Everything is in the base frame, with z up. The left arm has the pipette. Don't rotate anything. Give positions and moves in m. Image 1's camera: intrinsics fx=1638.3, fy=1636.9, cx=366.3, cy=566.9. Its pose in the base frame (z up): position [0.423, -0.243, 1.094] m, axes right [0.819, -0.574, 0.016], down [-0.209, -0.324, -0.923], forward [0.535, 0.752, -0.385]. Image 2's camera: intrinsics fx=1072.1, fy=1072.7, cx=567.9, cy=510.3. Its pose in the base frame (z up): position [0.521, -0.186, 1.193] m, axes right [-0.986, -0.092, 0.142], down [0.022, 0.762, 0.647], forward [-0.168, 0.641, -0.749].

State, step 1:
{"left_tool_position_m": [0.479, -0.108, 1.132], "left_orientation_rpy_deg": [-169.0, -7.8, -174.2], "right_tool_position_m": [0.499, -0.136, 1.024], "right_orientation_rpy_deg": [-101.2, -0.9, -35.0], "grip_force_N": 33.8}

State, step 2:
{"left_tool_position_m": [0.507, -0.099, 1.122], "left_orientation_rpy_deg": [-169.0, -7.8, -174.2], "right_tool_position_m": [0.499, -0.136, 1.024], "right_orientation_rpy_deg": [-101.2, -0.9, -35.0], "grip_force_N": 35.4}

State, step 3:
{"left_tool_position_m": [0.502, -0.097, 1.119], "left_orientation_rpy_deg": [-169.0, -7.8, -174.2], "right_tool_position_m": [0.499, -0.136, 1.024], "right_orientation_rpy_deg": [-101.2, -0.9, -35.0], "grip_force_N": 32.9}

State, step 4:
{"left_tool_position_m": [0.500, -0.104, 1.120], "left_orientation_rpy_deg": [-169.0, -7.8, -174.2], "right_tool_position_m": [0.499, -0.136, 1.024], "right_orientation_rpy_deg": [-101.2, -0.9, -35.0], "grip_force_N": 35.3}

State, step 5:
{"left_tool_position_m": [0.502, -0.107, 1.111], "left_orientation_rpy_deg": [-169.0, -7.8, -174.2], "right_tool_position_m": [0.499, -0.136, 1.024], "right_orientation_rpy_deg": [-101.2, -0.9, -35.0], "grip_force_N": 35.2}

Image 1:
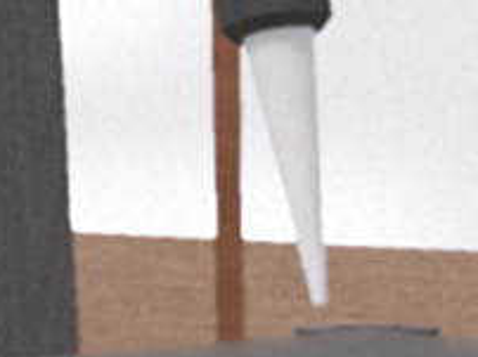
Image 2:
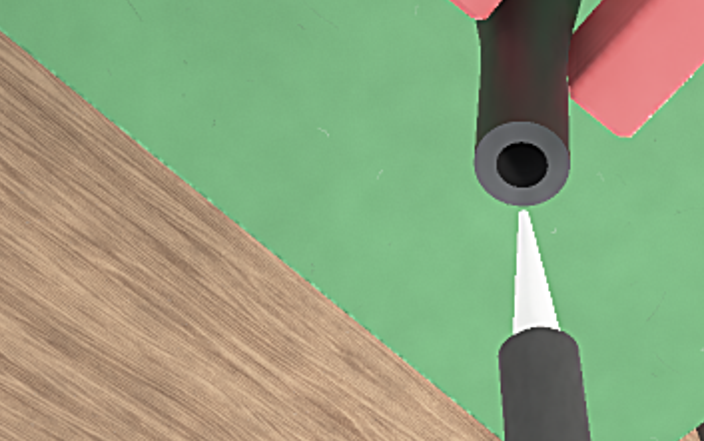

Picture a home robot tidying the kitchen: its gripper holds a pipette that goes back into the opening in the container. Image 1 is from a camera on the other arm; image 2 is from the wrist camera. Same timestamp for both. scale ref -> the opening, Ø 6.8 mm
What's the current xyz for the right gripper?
[0.499, -0.136, 1.024]
